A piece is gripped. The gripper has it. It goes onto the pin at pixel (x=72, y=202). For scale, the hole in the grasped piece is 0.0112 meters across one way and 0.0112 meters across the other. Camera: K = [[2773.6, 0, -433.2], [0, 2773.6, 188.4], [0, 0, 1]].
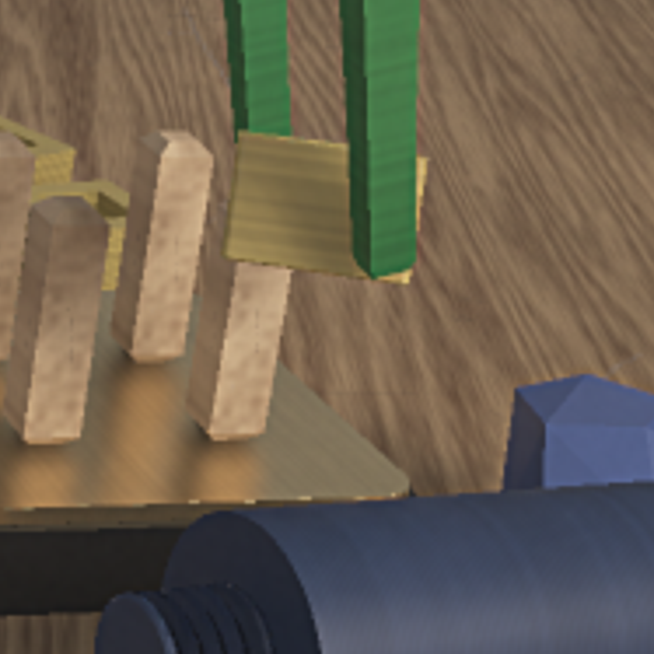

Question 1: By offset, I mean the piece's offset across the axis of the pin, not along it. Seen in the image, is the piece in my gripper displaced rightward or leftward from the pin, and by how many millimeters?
Rightward, 27.1 mm

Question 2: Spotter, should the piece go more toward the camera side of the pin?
No

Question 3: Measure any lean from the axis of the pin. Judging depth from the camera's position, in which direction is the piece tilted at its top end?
Away from the camera's position

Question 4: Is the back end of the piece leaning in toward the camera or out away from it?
away

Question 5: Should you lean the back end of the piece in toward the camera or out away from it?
toward
